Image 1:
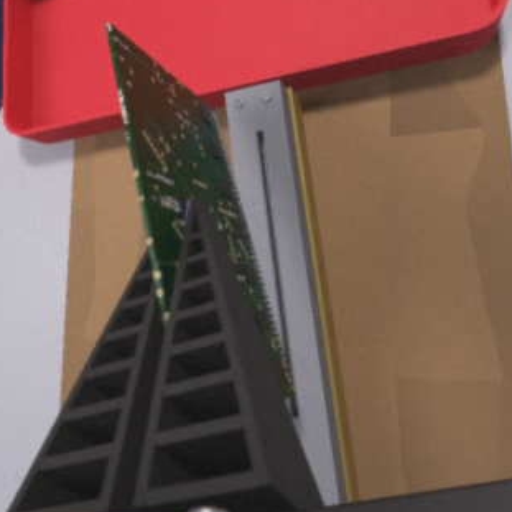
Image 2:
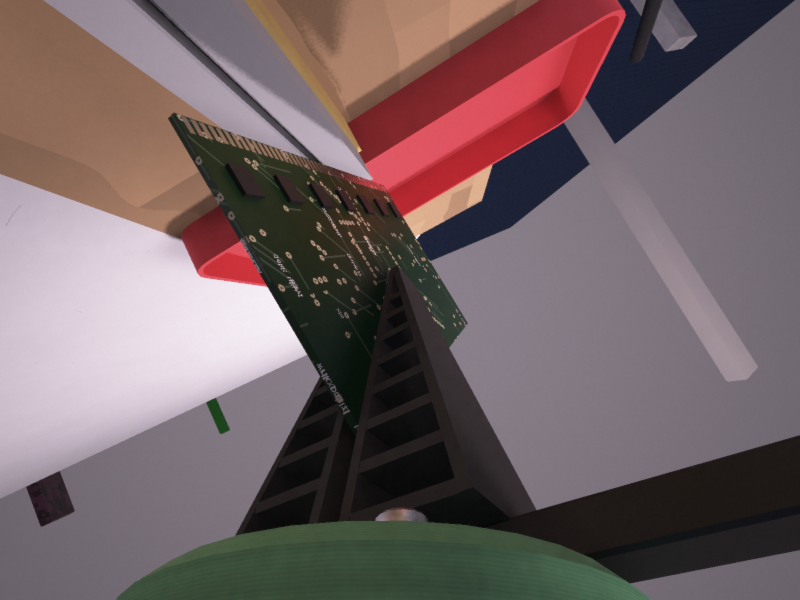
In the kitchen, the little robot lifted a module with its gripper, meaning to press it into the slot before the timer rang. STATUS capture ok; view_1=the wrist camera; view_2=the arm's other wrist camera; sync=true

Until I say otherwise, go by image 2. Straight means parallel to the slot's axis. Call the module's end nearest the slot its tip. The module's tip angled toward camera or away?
toward
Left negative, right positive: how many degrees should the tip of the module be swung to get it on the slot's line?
3.5°
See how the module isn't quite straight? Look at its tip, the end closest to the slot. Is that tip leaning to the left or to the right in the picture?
Left
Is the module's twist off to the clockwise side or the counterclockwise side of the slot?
counterclockwise
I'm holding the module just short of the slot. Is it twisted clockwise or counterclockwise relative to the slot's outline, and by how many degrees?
Counterclockwise, 11.5 degrees.
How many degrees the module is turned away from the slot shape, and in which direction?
11.5° counterclockwise
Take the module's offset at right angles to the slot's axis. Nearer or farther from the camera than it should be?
farther
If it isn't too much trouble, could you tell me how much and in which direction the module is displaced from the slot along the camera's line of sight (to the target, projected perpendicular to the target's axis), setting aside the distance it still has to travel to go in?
9.5 mm away from the camera
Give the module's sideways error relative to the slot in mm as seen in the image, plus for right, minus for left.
+7.0 mm
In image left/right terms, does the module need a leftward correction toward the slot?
Yes
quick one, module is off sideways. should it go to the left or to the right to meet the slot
to the left
